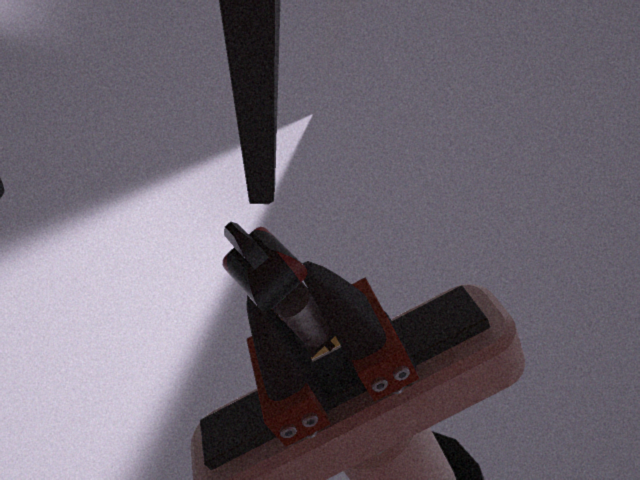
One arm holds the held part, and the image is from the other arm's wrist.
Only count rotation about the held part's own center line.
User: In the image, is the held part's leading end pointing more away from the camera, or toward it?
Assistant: Toward

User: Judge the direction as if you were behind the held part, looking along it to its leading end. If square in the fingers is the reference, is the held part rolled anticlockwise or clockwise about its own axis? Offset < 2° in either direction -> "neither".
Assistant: Clockwise

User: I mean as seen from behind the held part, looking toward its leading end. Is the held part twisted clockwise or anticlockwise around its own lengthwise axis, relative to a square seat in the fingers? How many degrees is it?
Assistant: 18° clockwise

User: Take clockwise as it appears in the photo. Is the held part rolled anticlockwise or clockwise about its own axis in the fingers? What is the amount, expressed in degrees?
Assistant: 18° anticlockwise

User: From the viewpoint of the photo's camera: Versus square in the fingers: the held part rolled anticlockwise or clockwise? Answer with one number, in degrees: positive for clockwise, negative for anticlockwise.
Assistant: -18
